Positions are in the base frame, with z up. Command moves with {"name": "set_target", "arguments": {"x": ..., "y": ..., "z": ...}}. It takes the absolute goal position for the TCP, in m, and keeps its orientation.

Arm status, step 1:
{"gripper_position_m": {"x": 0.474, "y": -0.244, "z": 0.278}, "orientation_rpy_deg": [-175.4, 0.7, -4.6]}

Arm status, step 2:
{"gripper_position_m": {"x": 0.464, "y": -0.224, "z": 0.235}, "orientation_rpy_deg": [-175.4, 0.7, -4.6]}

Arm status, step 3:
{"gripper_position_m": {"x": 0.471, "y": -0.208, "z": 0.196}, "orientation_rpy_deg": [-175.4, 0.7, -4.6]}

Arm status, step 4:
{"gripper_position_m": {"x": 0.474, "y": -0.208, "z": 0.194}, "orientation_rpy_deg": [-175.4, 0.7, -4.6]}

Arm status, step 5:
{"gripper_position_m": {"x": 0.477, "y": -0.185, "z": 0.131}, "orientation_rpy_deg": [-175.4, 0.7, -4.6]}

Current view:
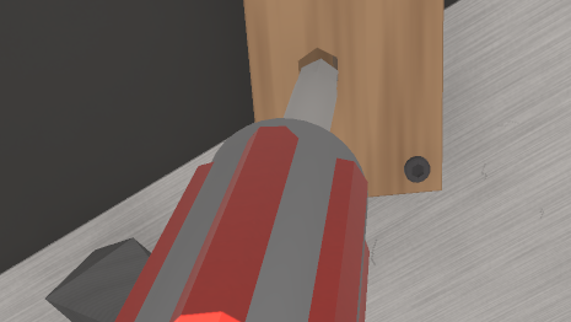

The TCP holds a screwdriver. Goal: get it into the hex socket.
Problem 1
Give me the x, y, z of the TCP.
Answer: {"x": 0.477, "y": -0.185, "z": 0.131}
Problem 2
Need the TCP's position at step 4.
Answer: {"x": 0.474, "y": -0.208, "z": 0.194}
